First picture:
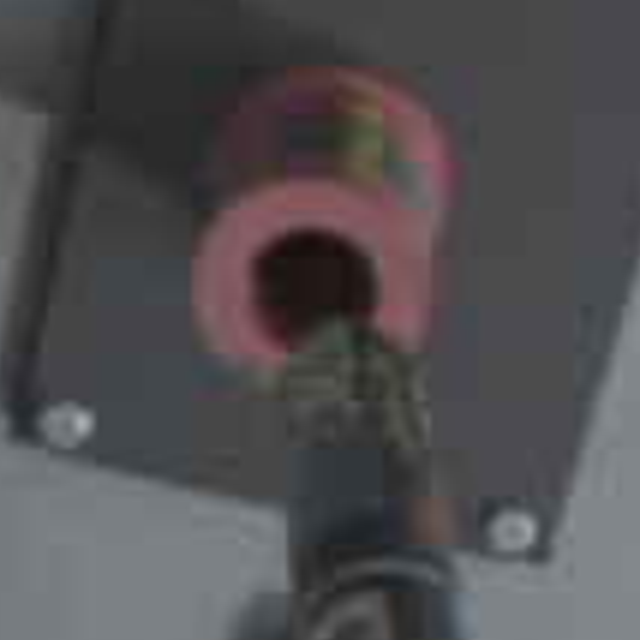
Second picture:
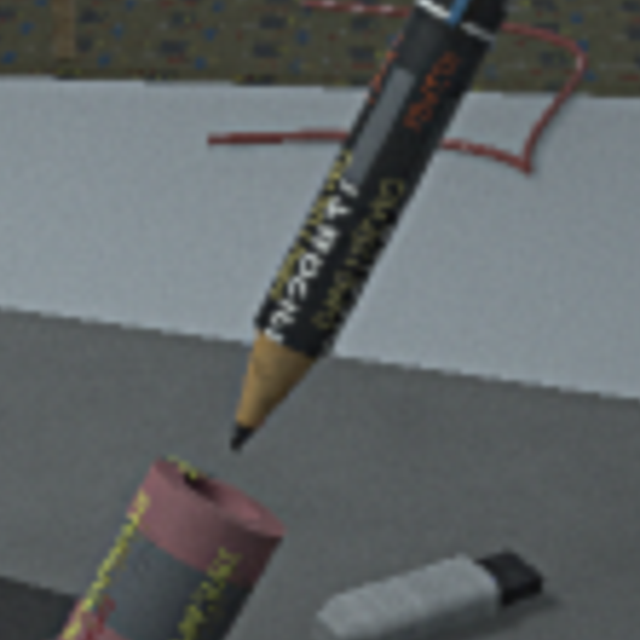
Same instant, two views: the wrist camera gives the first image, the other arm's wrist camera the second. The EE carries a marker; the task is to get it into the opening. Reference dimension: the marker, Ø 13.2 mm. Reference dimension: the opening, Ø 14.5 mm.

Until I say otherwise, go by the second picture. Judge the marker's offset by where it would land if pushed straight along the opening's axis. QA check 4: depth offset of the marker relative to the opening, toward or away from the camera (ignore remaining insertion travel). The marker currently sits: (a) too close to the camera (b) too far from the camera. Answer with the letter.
a

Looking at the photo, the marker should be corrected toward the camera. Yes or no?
No

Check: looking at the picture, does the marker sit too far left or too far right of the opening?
Too far left

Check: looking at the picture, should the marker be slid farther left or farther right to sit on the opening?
Farther right

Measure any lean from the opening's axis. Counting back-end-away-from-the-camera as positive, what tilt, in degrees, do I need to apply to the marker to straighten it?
5 degrees

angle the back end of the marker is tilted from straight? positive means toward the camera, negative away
+5°

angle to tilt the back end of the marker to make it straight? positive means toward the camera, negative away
-5°
